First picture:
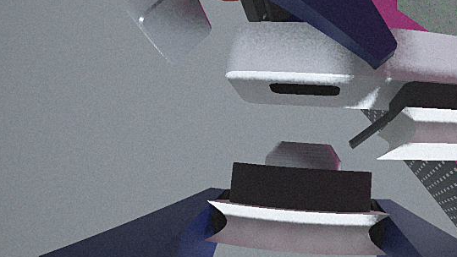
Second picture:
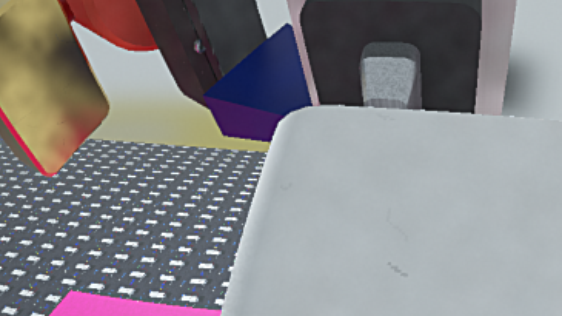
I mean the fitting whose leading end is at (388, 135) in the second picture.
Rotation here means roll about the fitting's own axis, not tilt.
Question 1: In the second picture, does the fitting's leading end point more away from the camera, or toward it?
Toward

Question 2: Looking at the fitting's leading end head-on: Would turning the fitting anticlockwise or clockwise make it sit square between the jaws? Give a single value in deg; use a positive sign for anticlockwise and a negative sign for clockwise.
1.7

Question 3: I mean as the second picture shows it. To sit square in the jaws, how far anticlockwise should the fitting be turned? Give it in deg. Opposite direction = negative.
1.7
